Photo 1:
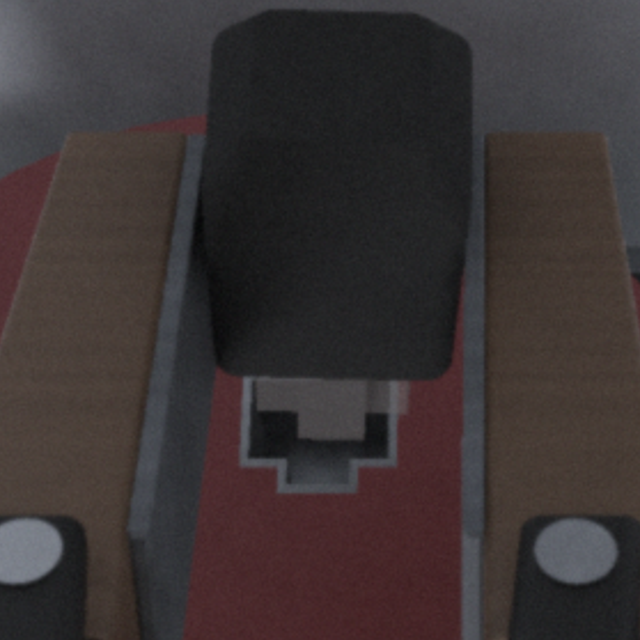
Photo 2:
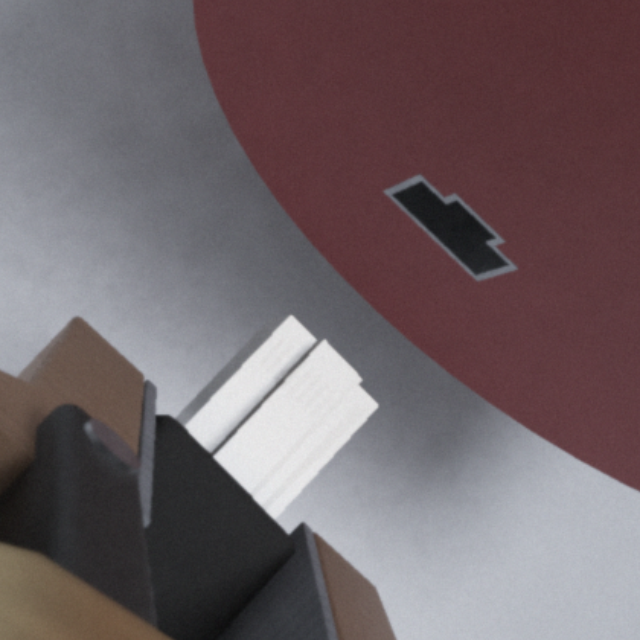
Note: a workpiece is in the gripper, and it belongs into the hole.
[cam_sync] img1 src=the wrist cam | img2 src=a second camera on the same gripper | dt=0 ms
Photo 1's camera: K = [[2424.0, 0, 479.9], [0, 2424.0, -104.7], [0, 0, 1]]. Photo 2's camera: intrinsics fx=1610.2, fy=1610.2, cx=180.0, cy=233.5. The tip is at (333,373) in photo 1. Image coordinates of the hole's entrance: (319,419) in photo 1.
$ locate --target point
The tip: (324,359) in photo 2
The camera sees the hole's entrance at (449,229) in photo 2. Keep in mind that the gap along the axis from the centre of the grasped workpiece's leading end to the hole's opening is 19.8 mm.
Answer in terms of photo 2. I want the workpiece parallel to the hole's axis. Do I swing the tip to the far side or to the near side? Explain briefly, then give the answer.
If it were straight, the workpiece would be seen about 71° from end-on
It's seen about 75° from end-on
Its back end leans 75 - 71 = 4° to the far side, so its tip points to the near side
So: Far side
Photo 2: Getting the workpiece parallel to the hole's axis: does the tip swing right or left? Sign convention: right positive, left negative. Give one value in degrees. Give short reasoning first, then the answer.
Tip at (324,359)
20 mm back along its center line: (177,517)
If it were straight, that would be at (192,527)
The difference has a component of 17.8 px left
At about 11.3 px/mm, that's 17.8 / 11.3 = 1.6 mm
Its back end leans asin(1.6 / 20) = 5° that way, so its tip points right
So: -5
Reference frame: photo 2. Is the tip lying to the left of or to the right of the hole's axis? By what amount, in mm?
1.6 mm left
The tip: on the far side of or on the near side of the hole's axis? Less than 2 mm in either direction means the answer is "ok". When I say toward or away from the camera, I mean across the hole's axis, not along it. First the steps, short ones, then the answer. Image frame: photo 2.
Photo 2: tip at (324,359), hole at (449,229)
Photo 1: tip at (333,373), hole at (319,419)
Let g be the gap along the axis, d the offset away from photo 2's camera, and s the offset to the right in photo 2
s ≈ -1.6 mm
In photo 2 it looks 16.6 mm out along the axis: 0.9 g + 0.43 d = 16.6
In photo 1 it looks 3.2 mm out along the axis: 0.31 g + 0.95 d - 0.04 s = 3.2
Solving: g = 20.0 mm, d = -3.2 mm
So: Near side
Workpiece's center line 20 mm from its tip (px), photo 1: (336,260)
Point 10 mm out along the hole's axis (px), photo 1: (312,381)
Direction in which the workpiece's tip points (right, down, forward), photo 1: [-0.06, 0.57, 0.82]
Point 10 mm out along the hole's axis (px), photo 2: (391,303)
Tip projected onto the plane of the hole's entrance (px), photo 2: (445,208)
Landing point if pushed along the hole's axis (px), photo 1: (345,449)
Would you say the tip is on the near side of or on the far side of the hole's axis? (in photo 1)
Near side
